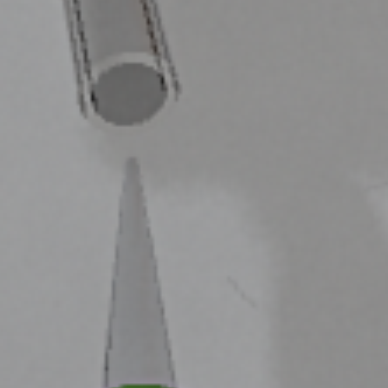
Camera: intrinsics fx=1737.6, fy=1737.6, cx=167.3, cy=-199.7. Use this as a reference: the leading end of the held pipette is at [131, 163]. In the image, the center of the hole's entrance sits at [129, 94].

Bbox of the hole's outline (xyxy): [91, 62, 166, 125]
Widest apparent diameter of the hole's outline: 76 px
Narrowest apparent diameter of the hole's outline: 62 px
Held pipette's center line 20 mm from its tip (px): [135, 283]
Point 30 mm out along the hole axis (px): [170, 292]
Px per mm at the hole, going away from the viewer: 7.9

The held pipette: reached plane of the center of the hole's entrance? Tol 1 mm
No
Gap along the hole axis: 11.3 mm
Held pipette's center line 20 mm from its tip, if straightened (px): [159, 304]
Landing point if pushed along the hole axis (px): [118, 95]
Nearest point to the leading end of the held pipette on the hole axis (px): [143, 161]

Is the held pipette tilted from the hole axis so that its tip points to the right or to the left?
Right

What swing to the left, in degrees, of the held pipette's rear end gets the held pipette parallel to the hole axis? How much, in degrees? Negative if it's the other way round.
-5

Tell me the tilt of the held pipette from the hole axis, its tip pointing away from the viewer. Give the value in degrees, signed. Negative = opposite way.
+8

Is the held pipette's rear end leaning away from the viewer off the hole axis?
No
